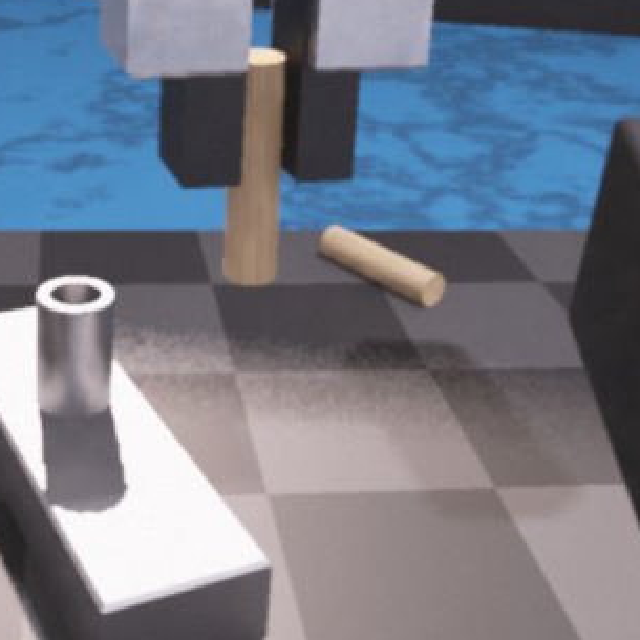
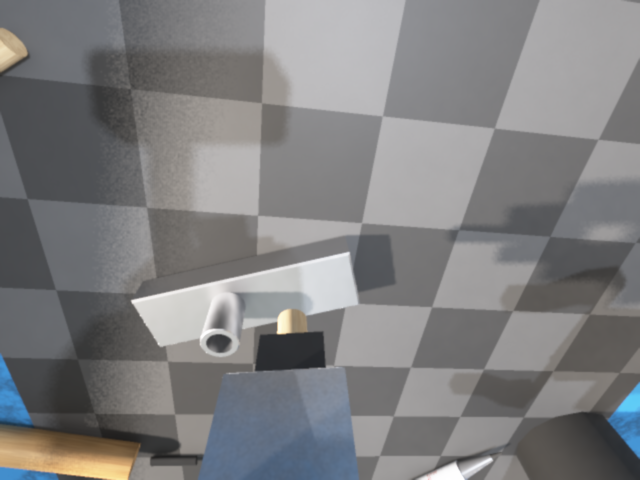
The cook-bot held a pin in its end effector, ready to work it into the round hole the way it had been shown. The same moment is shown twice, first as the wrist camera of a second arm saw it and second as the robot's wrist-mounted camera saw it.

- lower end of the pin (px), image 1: [249, 273]
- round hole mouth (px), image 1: [75, 293]
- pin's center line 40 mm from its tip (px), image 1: [257, 74]
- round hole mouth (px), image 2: [219, 343]
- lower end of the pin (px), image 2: [292, 319]
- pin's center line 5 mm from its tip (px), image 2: [292, 329]
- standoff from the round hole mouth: 19 mm
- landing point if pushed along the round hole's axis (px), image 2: [292, 287]
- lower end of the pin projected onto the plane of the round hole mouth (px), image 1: [244, 360]
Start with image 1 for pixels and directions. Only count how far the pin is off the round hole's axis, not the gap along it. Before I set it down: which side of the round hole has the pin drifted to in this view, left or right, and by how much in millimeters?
Right, 35 millimeters
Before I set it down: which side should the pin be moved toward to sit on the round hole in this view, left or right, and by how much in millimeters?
Left, 35 millimeters
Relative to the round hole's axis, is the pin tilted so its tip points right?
yes
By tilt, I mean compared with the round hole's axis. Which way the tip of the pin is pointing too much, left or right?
It points too much to the right.
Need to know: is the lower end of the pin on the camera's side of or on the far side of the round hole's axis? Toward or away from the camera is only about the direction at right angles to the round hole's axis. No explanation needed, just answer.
camera's side
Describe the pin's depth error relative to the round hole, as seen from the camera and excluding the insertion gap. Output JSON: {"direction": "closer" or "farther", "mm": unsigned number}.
{"direction": "closer", "mm": 26}
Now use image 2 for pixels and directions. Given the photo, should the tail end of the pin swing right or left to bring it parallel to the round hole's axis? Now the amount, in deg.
0°
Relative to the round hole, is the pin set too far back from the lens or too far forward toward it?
Too far forward toward the lens, 35 mm.
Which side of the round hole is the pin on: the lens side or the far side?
the lens side
